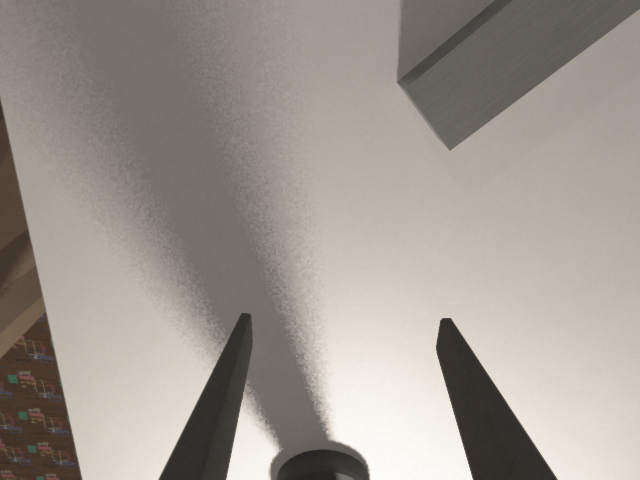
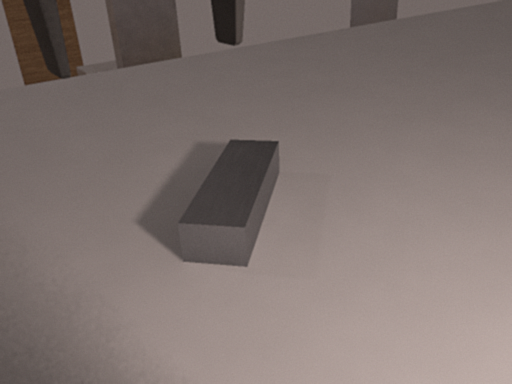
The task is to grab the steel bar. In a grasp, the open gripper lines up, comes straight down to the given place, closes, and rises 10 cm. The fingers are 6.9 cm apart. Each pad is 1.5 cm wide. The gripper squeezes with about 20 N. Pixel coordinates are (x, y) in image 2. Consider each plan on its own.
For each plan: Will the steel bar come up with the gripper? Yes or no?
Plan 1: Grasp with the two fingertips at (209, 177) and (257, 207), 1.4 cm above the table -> No
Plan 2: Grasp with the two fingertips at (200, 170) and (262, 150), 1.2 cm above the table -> No
